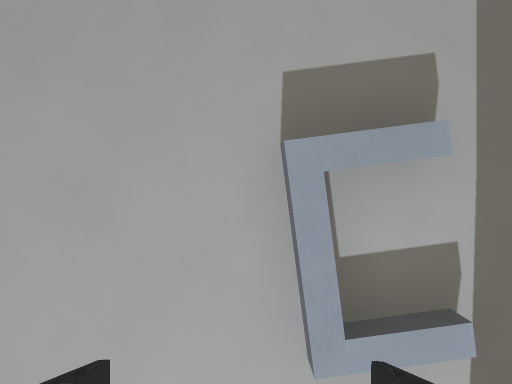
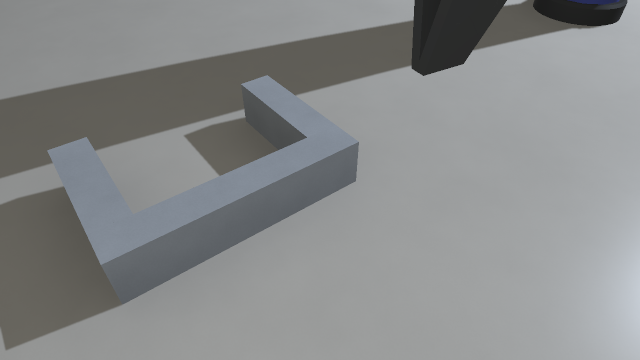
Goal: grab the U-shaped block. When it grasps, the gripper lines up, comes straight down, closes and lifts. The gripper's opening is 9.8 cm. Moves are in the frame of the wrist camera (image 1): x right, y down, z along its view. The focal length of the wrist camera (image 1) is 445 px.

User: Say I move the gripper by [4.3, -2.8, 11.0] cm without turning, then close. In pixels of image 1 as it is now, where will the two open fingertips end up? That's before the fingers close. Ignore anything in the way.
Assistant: [237, 257] and [394, 259]

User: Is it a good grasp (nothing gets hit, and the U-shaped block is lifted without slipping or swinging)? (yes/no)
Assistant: yes

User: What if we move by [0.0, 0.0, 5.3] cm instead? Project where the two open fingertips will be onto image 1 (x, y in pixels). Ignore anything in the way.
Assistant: [145, 331] and [343, 333]
